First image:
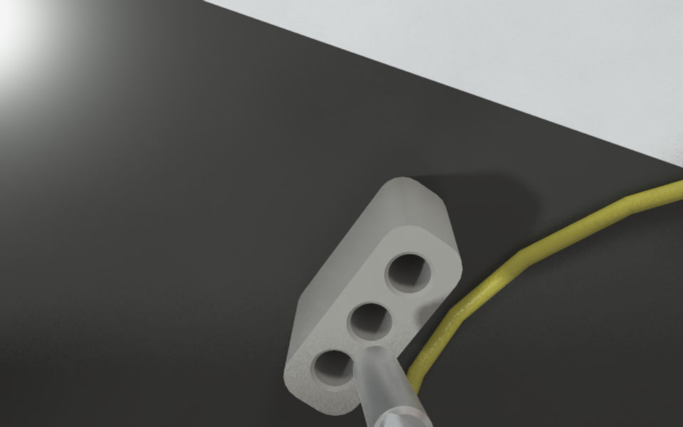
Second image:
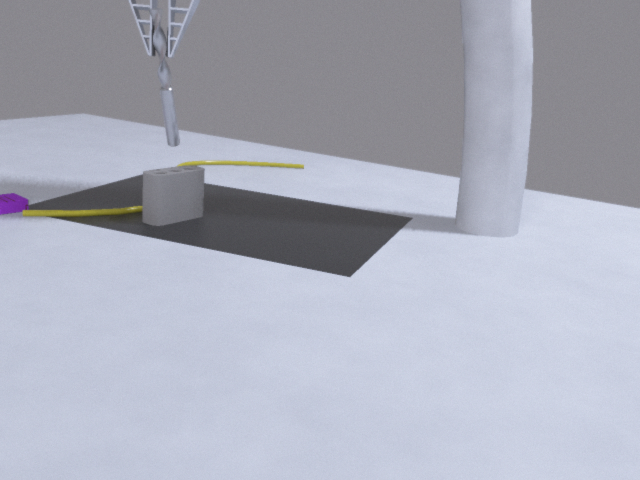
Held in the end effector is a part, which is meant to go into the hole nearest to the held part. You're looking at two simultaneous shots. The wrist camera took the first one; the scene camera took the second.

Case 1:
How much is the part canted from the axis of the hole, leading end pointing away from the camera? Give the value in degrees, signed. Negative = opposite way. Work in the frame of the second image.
15.2

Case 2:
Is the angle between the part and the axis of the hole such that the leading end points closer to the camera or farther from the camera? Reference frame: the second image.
farther

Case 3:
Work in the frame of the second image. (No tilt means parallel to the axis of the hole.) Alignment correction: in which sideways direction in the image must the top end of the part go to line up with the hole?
Right

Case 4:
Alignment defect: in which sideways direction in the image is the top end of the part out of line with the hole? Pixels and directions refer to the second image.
Left
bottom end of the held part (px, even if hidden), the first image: [375, 367]
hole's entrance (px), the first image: [371, 324]
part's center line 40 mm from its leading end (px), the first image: [394, 414]
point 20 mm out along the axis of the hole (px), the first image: [371, 359]
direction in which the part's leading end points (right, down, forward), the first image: [-0.05, -0.04, 1.00]
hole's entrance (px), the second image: [174, 170]
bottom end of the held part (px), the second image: [173, 144]
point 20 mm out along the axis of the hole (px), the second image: [174, 148]
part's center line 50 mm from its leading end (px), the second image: [166, 92]
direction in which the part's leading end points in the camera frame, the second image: [0.01, 0.84, 0.54]
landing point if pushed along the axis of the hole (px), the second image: [173, 170]
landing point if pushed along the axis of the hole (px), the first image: [374, 323]
